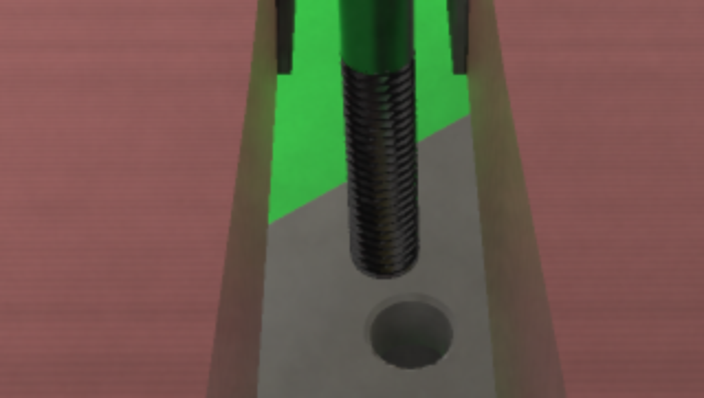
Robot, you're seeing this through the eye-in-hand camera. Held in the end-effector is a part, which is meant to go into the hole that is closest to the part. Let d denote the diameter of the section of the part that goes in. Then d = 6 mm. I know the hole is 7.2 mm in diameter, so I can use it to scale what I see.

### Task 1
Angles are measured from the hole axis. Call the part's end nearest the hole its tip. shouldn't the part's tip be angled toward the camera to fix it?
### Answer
no

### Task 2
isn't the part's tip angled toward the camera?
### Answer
yes

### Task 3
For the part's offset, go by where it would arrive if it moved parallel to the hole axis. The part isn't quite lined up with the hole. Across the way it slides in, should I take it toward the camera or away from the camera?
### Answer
toward

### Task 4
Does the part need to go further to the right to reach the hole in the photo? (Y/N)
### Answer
Y
